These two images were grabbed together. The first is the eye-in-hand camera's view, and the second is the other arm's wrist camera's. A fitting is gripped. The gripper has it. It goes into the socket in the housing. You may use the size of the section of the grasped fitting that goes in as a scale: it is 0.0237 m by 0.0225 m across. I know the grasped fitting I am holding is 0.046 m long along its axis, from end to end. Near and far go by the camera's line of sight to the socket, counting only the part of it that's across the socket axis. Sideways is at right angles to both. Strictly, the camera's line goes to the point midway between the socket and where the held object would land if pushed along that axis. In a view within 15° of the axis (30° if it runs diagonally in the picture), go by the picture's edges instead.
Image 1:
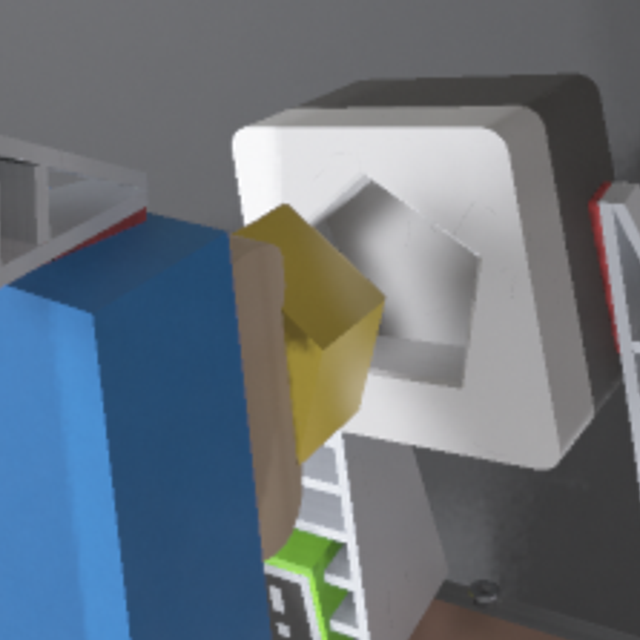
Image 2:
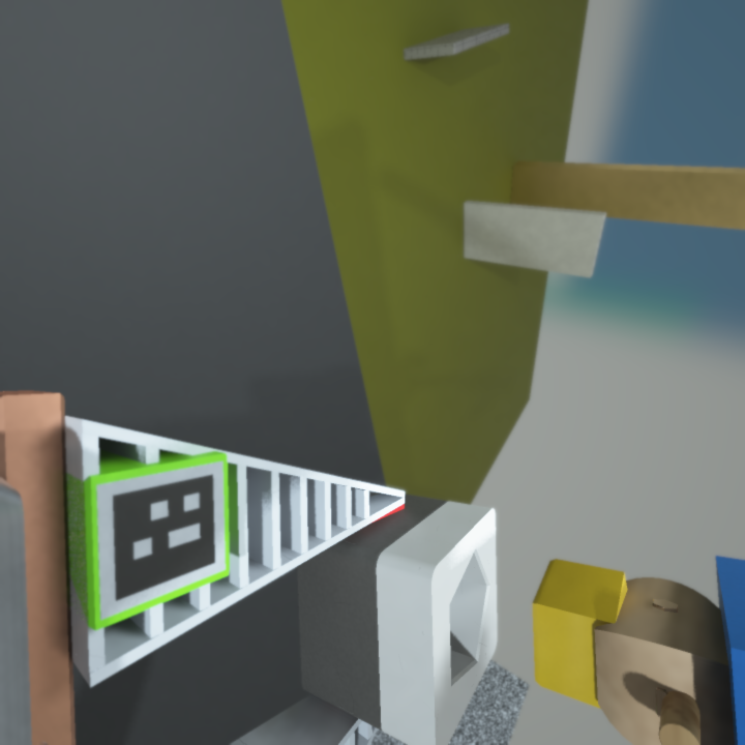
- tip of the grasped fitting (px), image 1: (299, 303)
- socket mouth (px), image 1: (381, 284)
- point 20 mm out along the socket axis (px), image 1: (299, 343)
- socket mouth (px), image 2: (470, 615)
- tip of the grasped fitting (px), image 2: (547, 621)
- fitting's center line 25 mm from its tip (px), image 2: (700, 664)
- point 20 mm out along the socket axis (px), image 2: (569, 646)
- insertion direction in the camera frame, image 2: [-0.84, 0.00, 0.54]
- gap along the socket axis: 15.5 mm
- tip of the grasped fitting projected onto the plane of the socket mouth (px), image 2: (474, 600)
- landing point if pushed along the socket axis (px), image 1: (362, 261)
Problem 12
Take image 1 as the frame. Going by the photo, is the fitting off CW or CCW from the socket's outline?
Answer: It's off 7° CW.
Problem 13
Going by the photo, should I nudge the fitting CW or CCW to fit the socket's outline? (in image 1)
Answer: Nudge it 7° CCW.
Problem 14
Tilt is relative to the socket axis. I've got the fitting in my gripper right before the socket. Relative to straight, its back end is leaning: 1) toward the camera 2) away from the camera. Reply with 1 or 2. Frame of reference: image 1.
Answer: 2
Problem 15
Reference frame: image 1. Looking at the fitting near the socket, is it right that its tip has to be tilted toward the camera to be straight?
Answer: No
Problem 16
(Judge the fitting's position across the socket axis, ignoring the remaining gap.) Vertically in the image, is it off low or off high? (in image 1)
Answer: High
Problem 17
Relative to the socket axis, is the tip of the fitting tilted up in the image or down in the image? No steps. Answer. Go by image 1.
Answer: up
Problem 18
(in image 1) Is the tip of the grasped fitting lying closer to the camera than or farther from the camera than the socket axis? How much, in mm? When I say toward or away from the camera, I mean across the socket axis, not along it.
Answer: farther, 0.3 mm
